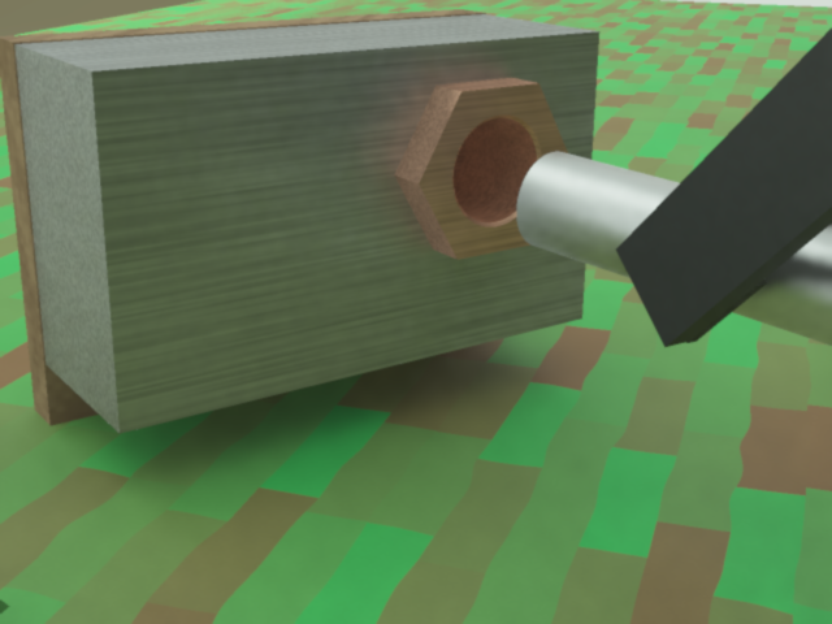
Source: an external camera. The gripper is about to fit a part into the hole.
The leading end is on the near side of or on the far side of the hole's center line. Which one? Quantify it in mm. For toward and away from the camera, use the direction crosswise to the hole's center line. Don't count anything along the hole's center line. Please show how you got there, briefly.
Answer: Leading end at (549, 199), hole at (498, 171)
Gap along the axis ≈ 13.5 mm
Pushed straight in, it lands at (497, 183)
Its miss has a component of 3.1 px to the far side
Scale that way ≈ 4.4 px/mm
Offset = 3.1 / 4.4 = 0.7 mm
Answer: far side, 0.7 mm

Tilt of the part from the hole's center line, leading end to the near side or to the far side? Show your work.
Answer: Leading end at (549, 199)
30 mm back along its center line: (703, 245)
If it were straight, that would be at (684, 242)
The difference has a component of 21.6 px to the far side
At about 4.45 px/mm, that's 21.6 / 4.45 = 4.9 mm
Its tail end leans asin(4.9 / 30) = 9° that way, so its leading end points to the near side
Answer: near side

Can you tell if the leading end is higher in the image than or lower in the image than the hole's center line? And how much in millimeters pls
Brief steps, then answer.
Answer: Leading end at (549, 199), hole at (498, 171)
Gap along the axis ≈ 13.5 mm
Pushed straight in, it lands at (497, 183)
Its miss has a component of 11.2 px toward the bottom of the picture
Scale that way ≈ 5.84 px/mm
Offset = 11.2 / 5.84 = 1.9 mm
Answer: lower, 1.9 mm
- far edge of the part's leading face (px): (576, 208)
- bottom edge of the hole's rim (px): (482, 222)
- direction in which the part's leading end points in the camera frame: [-0.69, -0.29, 0.66]
